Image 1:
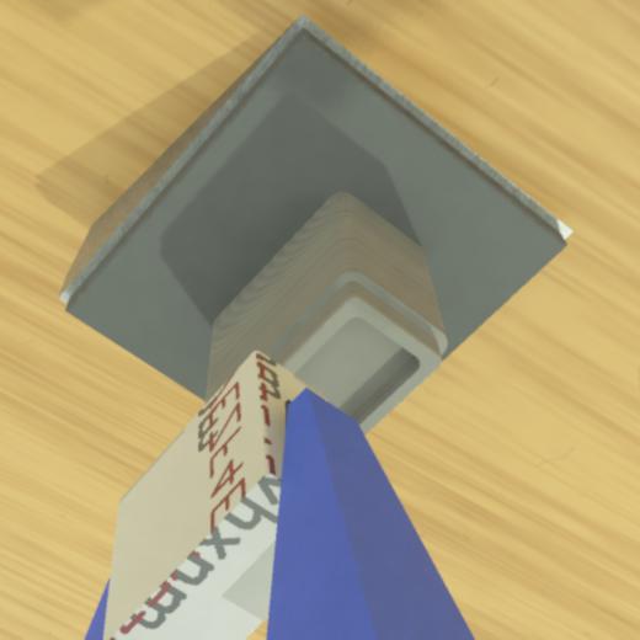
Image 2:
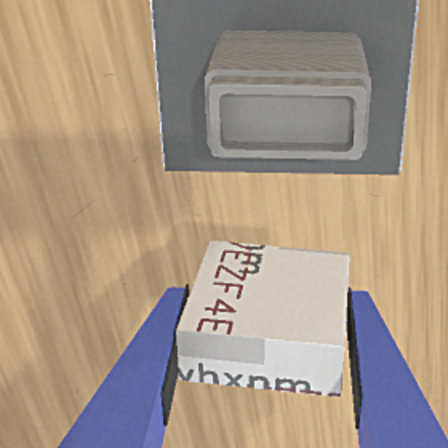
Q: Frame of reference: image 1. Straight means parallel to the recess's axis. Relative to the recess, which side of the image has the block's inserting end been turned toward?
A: Left
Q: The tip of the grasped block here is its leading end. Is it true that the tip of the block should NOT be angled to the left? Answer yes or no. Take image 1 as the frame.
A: yes
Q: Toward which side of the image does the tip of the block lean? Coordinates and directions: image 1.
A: Left
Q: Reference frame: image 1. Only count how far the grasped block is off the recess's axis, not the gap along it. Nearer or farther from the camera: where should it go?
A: farther
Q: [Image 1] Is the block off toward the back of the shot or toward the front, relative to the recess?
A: Toward the front
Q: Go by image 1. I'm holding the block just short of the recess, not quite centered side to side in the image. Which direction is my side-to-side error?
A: Leftward.
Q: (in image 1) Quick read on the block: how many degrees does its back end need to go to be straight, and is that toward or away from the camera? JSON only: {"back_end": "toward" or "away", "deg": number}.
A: {"back_end": "away", "deg": 5}
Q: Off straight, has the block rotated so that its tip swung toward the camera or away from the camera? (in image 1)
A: Away from the camera
